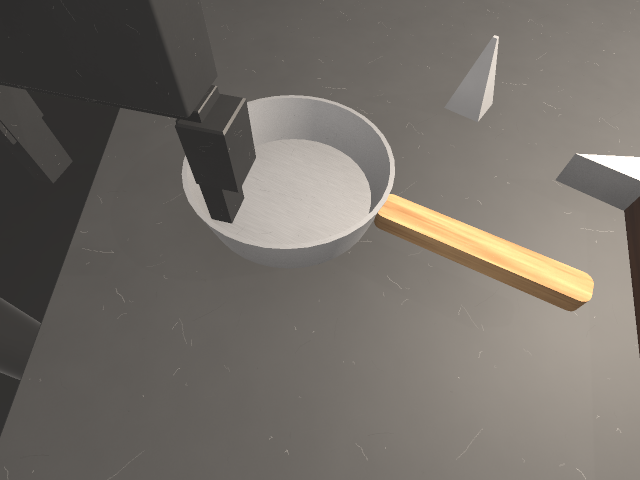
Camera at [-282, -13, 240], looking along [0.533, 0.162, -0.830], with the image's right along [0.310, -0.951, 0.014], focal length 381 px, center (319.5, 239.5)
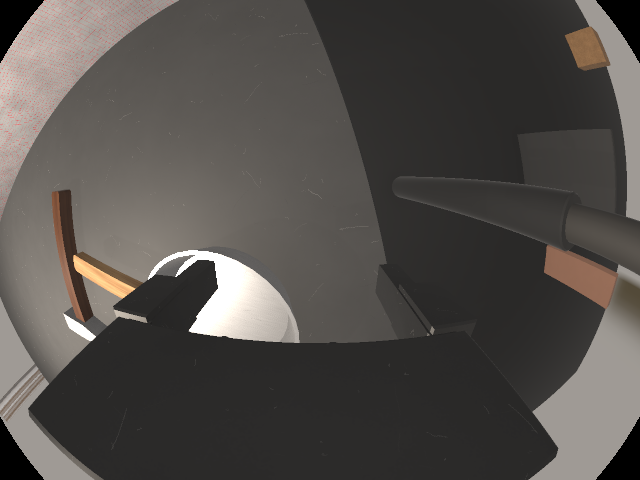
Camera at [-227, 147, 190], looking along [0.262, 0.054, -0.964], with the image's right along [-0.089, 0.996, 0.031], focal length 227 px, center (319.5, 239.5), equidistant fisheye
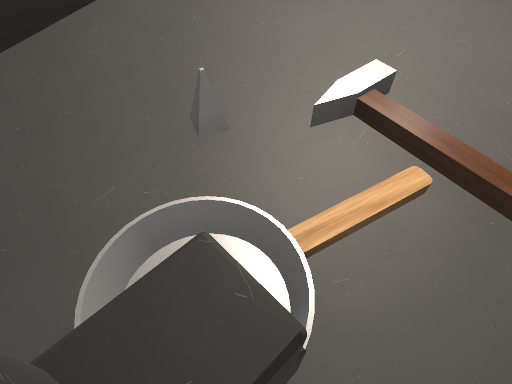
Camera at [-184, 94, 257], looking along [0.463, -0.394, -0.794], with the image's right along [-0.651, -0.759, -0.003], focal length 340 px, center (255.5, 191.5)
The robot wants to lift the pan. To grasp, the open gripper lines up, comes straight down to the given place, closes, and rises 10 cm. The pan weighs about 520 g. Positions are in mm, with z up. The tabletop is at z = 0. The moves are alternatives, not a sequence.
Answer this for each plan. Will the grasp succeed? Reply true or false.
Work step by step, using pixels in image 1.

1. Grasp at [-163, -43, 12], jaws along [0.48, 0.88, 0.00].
Open fingertips: [355, 253] and [485, 364]
Their height above the table: 12 mm
Way in: a finger hits the pan at [363, 217].
Answer: false

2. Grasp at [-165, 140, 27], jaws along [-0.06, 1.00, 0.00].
Open fingertips: [89, 205] and [228, 237]
Their height above the table: 27 mm
Way in: a finger hits the pan at [224, 228].
Answer: false
